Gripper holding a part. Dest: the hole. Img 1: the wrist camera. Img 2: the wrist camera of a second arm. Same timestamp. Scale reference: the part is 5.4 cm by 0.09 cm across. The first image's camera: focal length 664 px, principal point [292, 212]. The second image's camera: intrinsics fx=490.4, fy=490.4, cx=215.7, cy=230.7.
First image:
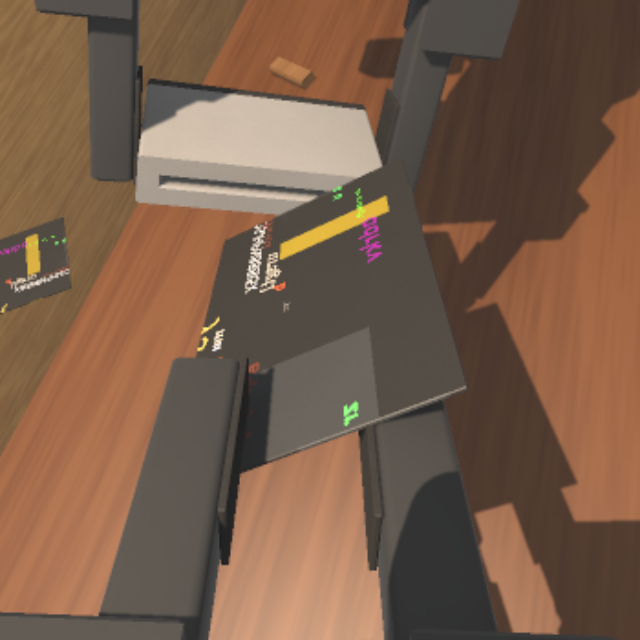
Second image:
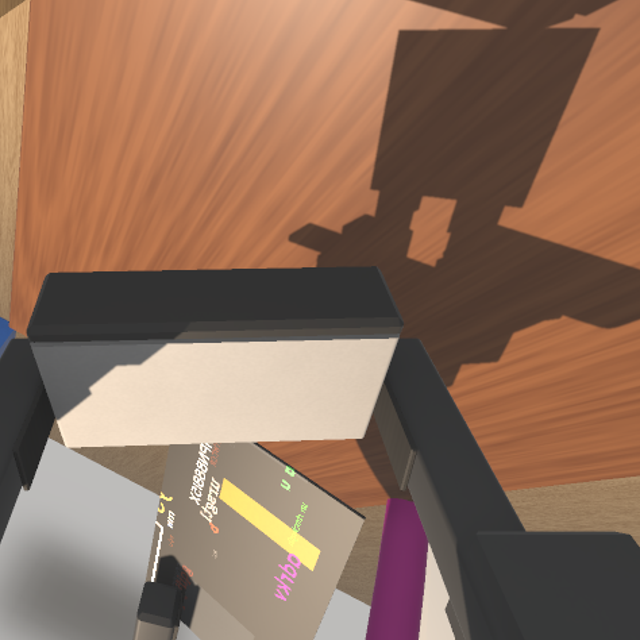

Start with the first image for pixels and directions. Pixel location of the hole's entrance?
[263, 191]

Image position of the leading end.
[310, 201]

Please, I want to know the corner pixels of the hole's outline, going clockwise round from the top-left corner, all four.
[161, 177], [360, 196], [357, 204], [161, 186]

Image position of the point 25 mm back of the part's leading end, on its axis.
[309, 248]

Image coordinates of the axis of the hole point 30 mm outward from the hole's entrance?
[270, 269]

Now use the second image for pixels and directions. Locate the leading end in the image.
[262, 447]

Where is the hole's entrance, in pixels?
[215, 410]

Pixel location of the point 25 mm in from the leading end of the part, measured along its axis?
[243, 515]

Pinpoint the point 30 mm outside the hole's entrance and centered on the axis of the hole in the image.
[214, 471]

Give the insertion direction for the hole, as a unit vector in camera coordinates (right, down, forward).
[0.01, -0.79, -0.61]

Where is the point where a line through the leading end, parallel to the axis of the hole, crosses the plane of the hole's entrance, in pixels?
[264, 428]

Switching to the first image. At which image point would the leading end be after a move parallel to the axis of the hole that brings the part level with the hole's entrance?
[307, 181]

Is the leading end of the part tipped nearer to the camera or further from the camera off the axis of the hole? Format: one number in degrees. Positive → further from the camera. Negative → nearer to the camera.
15.6

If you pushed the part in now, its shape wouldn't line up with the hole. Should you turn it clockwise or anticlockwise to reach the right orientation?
Turn it clockwise.

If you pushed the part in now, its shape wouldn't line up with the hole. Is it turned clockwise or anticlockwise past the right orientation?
It's turned anticlockwise past it.

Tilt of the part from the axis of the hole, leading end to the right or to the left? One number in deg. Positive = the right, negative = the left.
5.6

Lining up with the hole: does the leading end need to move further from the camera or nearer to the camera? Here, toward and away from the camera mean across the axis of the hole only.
Further

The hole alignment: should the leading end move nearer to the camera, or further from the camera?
Further

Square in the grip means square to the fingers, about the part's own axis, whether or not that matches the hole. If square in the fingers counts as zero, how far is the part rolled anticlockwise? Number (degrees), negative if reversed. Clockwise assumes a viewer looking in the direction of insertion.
29.3

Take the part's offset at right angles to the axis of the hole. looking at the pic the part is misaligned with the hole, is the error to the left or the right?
to the right

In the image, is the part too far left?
No
